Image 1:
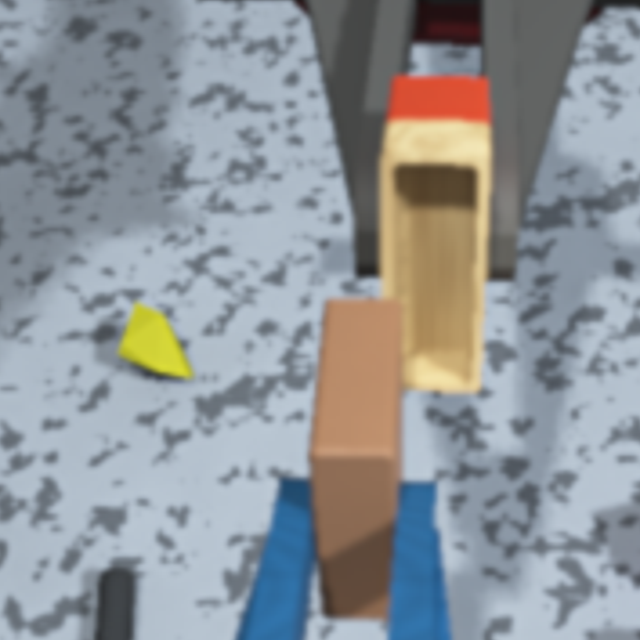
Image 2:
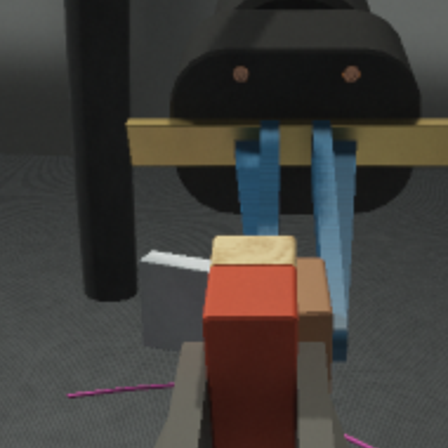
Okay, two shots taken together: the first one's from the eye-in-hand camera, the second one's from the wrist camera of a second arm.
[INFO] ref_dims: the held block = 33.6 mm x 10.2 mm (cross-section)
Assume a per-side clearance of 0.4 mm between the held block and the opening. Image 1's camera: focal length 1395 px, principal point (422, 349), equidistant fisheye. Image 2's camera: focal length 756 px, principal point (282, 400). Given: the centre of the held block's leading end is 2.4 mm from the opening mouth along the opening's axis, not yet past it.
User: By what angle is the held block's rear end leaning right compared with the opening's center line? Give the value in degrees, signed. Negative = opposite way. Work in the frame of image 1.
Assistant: 1.3

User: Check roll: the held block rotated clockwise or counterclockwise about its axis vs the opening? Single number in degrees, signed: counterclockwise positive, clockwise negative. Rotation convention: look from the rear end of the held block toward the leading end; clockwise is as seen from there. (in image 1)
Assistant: 0.0

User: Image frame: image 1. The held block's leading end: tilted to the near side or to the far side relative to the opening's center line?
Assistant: Near side

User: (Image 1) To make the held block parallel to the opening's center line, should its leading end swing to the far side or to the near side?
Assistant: Far side

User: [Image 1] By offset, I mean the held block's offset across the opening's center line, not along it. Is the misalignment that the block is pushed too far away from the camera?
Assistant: Yes

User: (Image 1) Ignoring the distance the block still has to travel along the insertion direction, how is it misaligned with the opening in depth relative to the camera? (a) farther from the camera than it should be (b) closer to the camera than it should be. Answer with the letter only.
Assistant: a
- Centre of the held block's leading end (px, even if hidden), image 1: (365, 387)
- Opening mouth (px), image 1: (433, 279)
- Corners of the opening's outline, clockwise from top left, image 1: (391, 162), (480, 164), (471, 385), (392, 382)
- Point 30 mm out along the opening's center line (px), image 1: (426, 422)
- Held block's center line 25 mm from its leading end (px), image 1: (356, 530)
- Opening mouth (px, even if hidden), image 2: (257, 328)
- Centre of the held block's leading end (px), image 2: (305, 390)
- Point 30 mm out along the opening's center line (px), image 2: (260, 246)
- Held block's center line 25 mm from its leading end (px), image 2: (300, 331)
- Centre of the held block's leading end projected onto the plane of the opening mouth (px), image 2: (305, 398)
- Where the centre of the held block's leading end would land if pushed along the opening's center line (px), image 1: (366, 377)

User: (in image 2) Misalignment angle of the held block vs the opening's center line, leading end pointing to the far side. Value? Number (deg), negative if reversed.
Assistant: -7.8

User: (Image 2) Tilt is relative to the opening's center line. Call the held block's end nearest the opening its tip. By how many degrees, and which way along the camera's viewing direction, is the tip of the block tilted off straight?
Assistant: 7.8° toward the camera

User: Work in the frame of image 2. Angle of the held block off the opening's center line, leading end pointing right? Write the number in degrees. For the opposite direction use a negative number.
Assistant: 0.8

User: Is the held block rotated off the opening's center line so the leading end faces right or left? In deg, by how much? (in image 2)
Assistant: Right, 0.8 degrees
